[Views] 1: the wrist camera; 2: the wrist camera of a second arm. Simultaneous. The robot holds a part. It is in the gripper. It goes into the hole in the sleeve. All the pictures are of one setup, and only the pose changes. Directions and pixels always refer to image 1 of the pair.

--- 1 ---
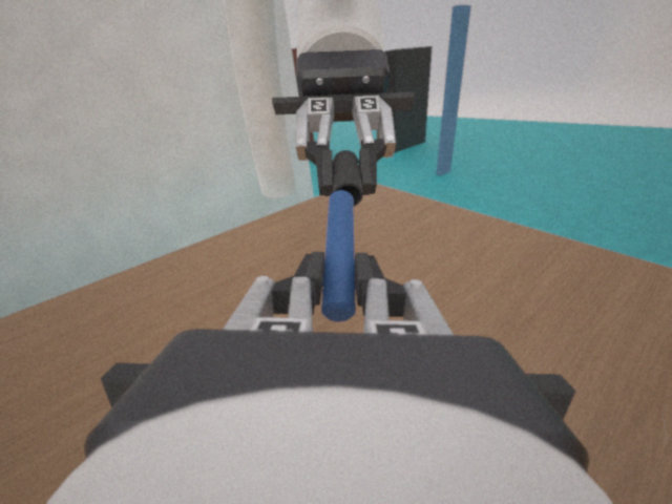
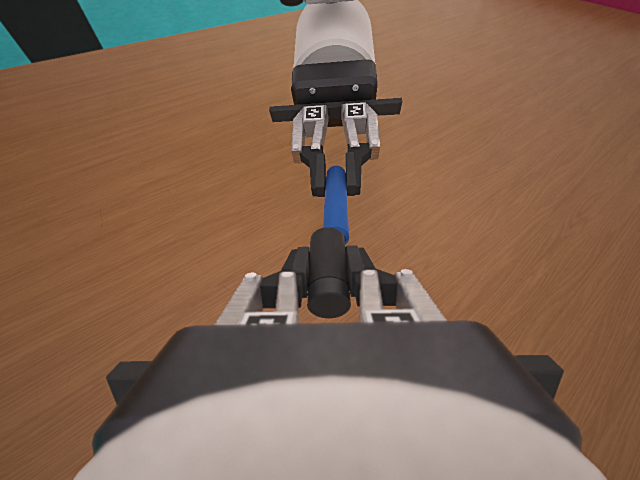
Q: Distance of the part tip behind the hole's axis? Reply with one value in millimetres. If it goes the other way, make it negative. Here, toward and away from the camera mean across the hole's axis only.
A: 1

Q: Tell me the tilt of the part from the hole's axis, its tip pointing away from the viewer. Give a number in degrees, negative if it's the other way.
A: -2

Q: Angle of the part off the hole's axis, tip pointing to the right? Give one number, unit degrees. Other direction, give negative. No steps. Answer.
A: 3

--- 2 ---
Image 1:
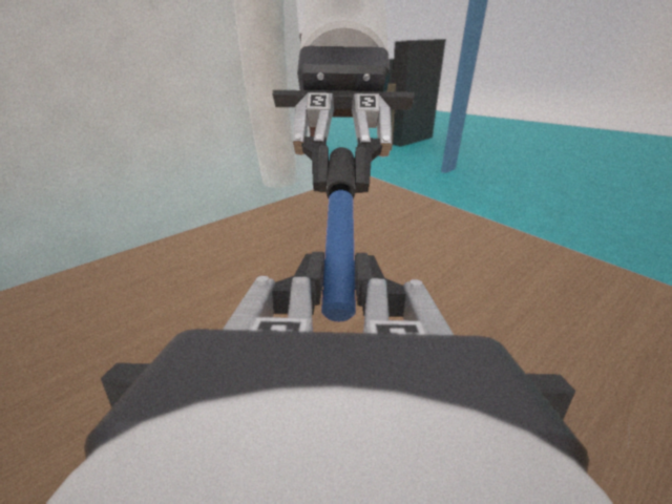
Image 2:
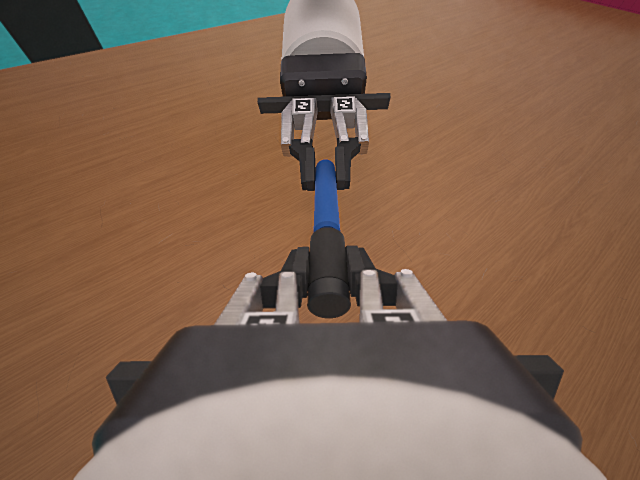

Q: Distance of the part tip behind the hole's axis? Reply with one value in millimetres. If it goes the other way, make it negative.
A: 0

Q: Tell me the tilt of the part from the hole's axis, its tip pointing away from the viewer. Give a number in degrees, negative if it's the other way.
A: 0

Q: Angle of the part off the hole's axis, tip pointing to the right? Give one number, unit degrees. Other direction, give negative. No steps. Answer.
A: 0

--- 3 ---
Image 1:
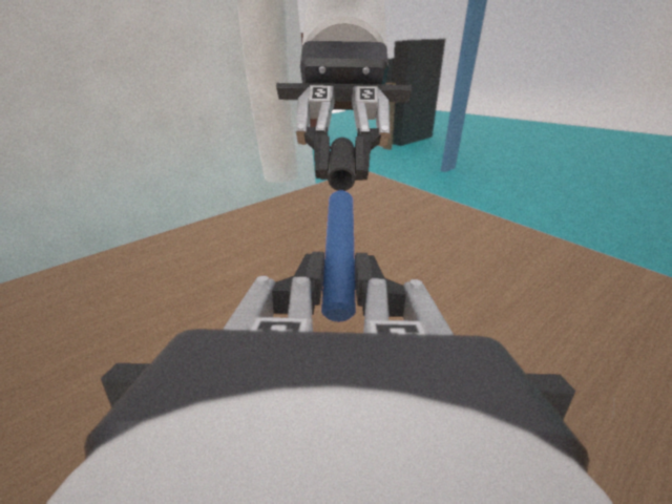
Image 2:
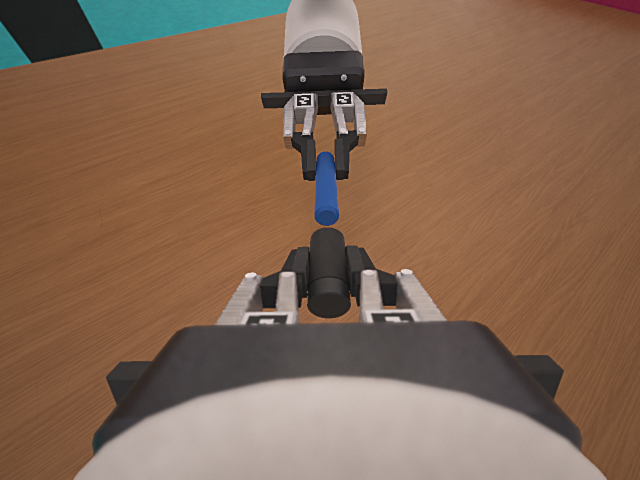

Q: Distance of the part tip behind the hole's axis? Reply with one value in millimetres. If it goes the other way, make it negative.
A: 0

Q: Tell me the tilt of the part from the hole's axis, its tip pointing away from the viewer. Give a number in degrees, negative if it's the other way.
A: 0

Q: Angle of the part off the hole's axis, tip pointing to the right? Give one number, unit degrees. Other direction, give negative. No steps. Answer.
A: 0

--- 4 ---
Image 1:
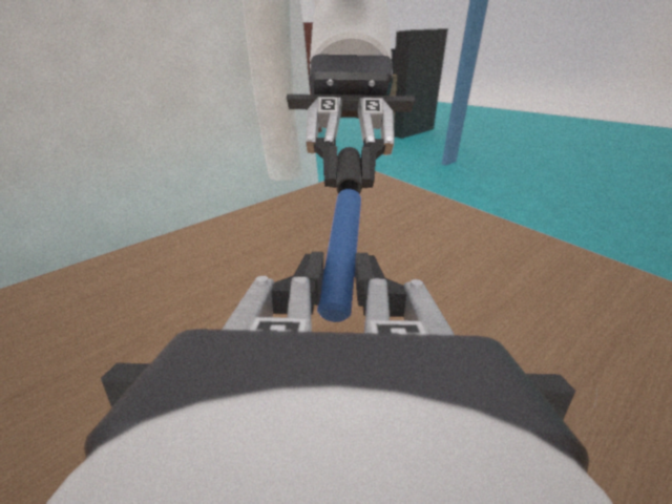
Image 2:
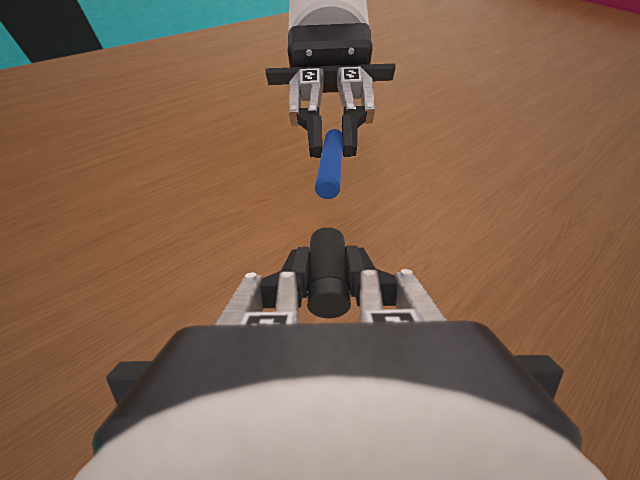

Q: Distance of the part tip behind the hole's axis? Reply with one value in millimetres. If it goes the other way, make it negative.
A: -15

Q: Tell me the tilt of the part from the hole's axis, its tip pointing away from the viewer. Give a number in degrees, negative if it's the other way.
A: 0

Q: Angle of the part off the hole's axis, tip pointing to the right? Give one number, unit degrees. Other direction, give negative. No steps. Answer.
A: 5
